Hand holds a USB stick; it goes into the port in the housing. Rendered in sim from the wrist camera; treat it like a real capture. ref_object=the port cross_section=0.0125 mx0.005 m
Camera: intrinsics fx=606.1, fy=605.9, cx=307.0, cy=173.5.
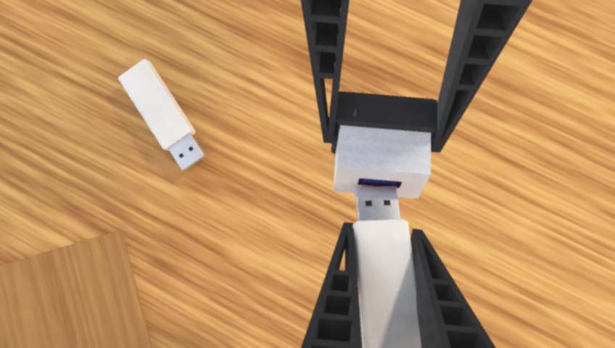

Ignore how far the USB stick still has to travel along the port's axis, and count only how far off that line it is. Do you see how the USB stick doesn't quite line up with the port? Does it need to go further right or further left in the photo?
It needs to go further right.

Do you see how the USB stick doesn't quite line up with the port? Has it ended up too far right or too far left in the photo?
It's ended up too far left.

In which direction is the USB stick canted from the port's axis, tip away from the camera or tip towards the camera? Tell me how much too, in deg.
7° away

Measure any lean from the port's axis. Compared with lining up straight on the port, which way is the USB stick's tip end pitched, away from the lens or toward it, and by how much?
Away from the lens, 7°

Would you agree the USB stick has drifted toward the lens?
No

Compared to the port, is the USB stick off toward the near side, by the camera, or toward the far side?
Toward the far side, 2.5 mm.

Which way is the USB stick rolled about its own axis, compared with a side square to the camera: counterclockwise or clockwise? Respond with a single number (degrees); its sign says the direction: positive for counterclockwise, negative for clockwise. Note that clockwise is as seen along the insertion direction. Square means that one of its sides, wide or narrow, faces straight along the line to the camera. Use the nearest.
-9

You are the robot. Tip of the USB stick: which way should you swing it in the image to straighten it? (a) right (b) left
a

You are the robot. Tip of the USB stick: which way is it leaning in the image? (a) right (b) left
b

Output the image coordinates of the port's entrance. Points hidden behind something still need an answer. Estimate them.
[379, 183]

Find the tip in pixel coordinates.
[375, 189]

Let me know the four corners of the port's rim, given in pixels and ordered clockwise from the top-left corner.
[359, 178], [402, 181], [399, 188], [357, 184]

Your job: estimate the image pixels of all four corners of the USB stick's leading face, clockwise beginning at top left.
[355, 186], [396, 185], [394, 192], [354, 194]

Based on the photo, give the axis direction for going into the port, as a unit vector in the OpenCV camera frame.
[0.08, -0.91, 0.40]

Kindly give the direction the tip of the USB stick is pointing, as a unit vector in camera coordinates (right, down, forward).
[-0.04, -0.85, 0.52]

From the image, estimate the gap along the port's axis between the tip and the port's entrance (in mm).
1.1

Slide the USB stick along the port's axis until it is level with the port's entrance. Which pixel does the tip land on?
[375, 186]

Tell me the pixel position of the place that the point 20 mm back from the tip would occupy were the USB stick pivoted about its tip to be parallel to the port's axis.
[372, 255]
